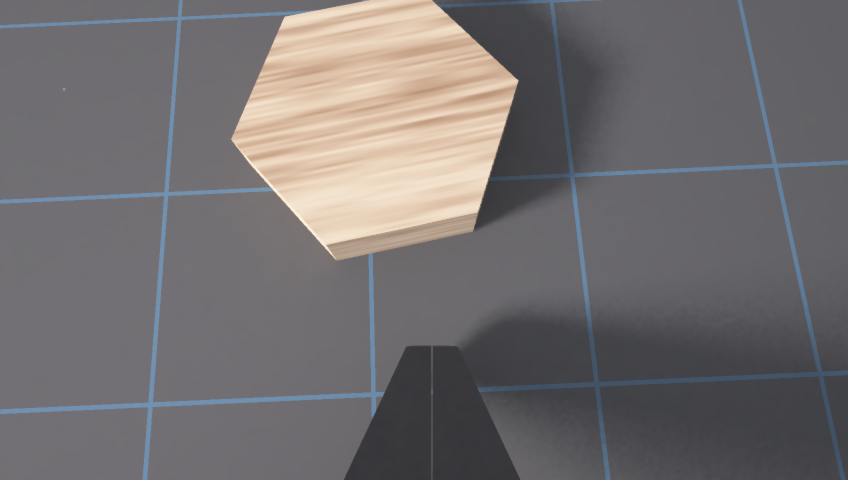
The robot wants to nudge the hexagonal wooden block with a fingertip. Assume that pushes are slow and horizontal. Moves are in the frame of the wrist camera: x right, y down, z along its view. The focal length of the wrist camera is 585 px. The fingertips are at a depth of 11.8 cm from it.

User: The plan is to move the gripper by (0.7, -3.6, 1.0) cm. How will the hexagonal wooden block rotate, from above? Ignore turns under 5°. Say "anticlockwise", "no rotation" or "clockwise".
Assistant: anticlockwise
